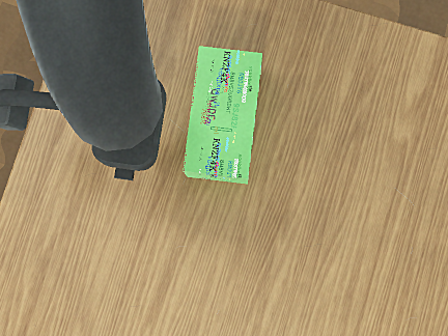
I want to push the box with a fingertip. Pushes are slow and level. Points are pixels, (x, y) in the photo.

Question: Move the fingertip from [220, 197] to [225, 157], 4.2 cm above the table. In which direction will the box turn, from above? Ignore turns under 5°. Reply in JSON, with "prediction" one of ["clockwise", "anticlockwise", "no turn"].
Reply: {"prediction": "no turn"}
